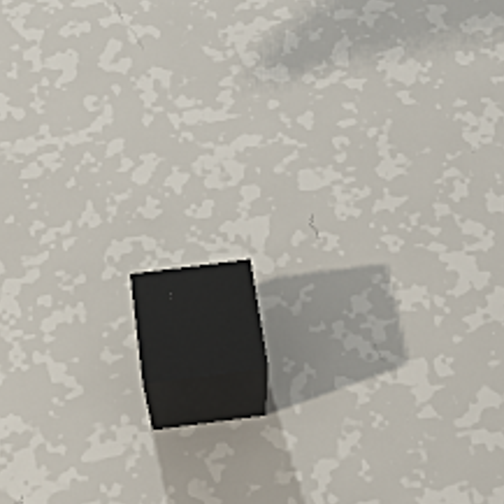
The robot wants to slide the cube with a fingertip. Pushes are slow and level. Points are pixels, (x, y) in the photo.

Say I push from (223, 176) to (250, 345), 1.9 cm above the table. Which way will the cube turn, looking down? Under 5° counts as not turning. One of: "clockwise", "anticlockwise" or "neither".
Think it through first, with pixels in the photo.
In the photo, it goes mostly down.
The center of mass is at (200, 347).
The push's line passes right of the center of mass.
Pushing down, right of the center of mass, turns it clockwise.
Answer: clockwise
